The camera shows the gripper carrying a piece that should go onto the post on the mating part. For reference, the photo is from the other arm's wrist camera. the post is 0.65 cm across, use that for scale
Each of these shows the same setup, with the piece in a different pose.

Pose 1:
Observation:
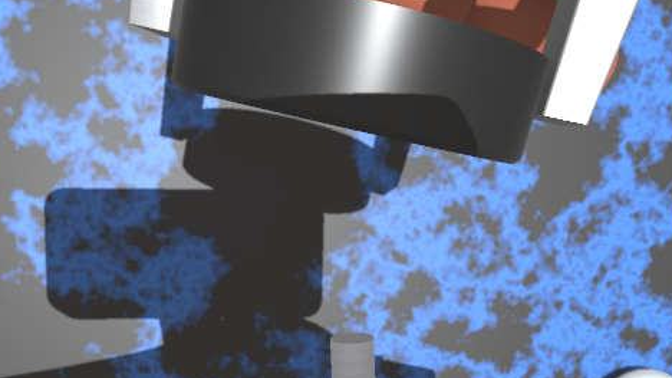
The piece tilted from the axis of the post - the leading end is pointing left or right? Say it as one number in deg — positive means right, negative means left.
-16
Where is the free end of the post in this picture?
(351, 337)
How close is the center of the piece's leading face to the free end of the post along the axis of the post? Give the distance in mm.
30.6 mm

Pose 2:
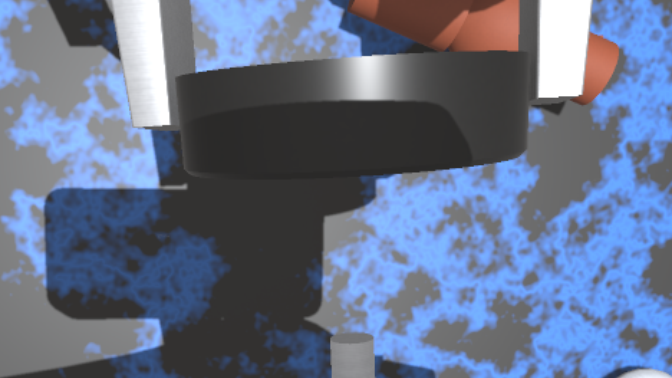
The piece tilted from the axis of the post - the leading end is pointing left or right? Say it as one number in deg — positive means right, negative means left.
0
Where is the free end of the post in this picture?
(351, 337)
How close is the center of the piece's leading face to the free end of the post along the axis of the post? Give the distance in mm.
25.5 mm

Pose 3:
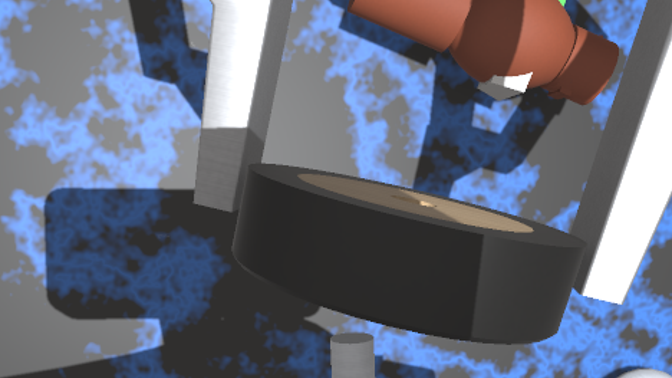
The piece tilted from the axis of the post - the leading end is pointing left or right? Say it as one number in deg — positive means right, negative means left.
-16
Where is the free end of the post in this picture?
(351, 337)
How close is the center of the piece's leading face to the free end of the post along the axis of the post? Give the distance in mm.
7.5 mm

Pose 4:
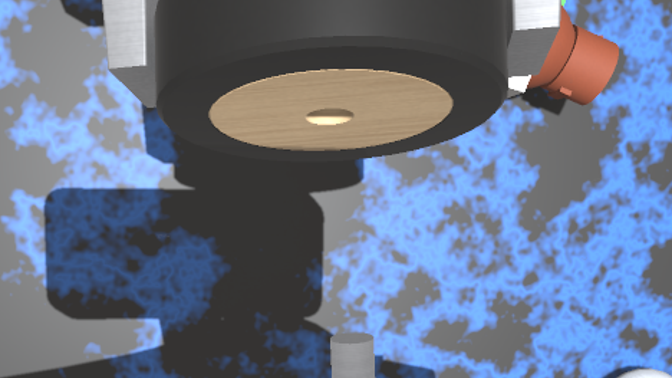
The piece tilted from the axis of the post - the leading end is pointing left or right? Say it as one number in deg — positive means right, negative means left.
-1
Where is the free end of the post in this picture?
(351, 337)
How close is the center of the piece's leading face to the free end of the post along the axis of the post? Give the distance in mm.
31.8 mm

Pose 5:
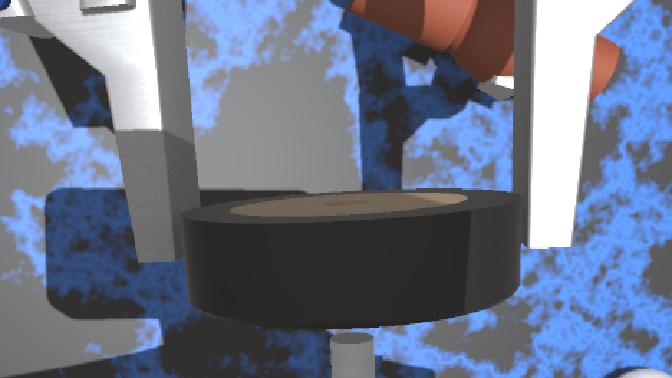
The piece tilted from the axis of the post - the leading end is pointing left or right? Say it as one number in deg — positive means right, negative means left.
0
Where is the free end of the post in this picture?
(351, 337)
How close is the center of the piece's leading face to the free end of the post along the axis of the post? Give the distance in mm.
7.3 mm

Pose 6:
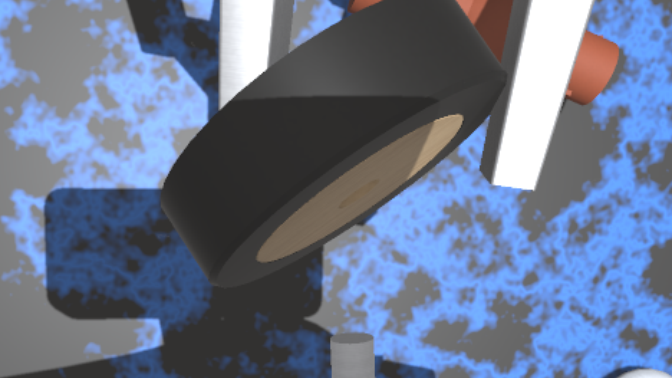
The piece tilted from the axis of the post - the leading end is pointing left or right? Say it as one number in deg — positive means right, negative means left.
31
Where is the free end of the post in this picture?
(351, 337)
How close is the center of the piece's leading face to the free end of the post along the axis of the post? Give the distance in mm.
21.4 mm

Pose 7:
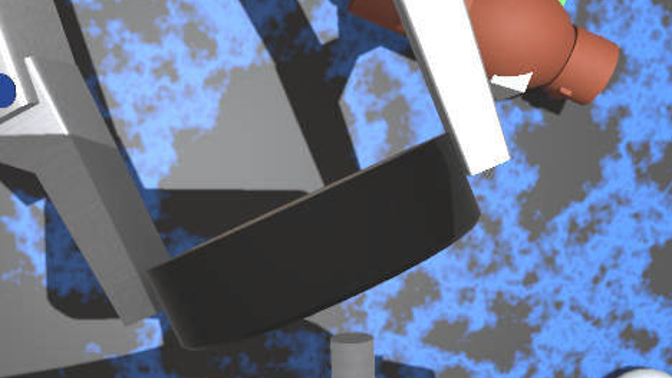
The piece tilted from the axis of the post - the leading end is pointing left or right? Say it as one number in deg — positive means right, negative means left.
21
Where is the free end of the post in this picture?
(351, 337)
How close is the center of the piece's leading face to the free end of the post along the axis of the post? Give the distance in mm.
8.4 mm

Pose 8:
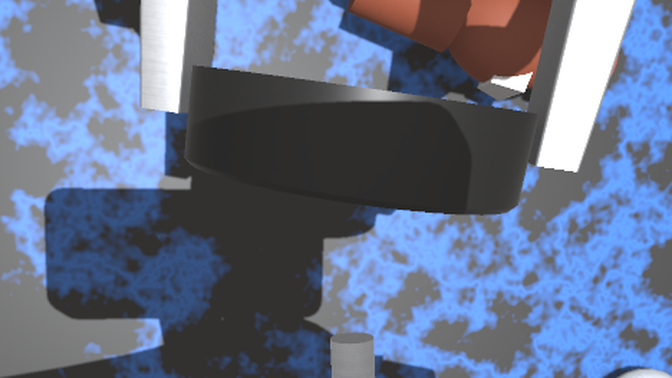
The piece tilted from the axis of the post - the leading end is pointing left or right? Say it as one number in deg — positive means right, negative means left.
-11
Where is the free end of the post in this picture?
(351, 337)
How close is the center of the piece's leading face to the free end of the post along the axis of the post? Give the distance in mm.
22.7 mm
